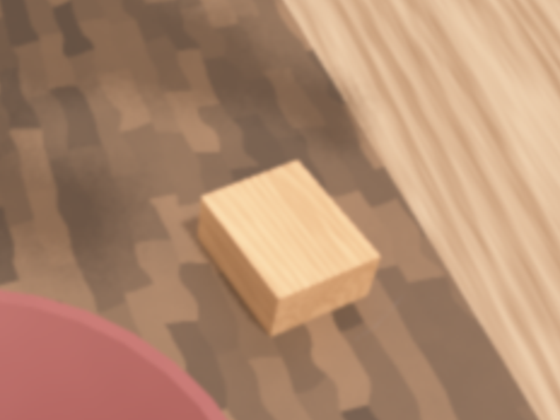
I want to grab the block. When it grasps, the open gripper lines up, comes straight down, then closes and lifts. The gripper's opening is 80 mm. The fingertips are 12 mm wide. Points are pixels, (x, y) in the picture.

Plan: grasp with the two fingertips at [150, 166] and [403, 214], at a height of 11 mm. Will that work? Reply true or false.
false
